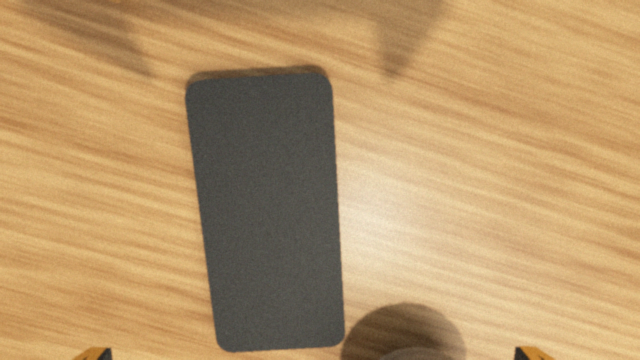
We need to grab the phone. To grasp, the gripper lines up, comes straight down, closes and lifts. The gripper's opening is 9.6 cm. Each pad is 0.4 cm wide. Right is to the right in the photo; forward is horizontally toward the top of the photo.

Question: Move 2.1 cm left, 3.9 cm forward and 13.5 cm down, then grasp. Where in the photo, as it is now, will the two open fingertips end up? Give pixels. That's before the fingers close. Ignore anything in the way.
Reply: (173, 118) and (368, 119)

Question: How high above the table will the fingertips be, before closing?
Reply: 0.3 cm

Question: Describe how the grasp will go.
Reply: It's held firmly, and lifts cleanly.
